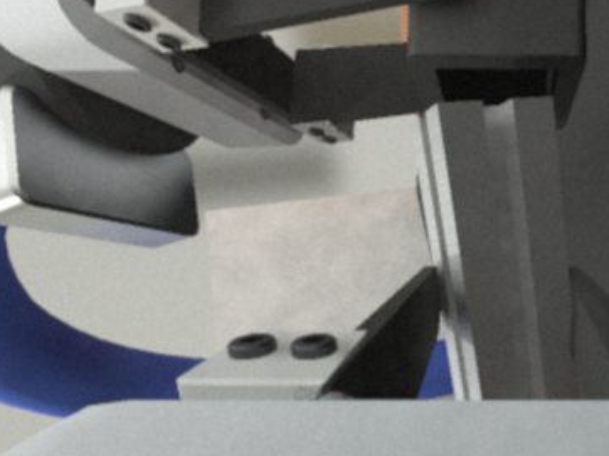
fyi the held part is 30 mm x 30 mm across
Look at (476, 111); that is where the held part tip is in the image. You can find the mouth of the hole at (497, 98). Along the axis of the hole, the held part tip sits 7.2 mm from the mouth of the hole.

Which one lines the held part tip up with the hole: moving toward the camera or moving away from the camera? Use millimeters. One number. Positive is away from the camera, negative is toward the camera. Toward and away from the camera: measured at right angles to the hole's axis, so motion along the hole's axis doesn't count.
7.2
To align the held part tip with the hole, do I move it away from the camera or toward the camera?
away
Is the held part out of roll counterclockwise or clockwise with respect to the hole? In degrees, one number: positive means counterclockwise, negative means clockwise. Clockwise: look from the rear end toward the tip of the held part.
-22
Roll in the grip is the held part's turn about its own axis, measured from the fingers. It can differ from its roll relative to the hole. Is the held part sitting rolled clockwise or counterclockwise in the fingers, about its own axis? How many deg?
clockwise, 23 degrees
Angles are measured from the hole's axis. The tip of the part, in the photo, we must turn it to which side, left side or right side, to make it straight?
right
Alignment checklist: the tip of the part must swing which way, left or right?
right
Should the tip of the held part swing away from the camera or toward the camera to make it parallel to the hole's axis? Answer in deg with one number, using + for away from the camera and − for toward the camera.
16
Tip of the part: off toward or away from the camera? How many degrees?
Toward, 16°
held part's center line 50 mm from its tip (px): (500, 291)
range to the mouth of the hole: 14.2 cm
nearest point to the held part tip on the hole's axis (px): (497, 123)
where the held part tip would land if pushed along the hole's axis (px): (476, 85)
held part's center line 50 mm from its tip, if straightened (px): (475, 297)
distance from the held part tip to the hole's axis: 9.3 mm
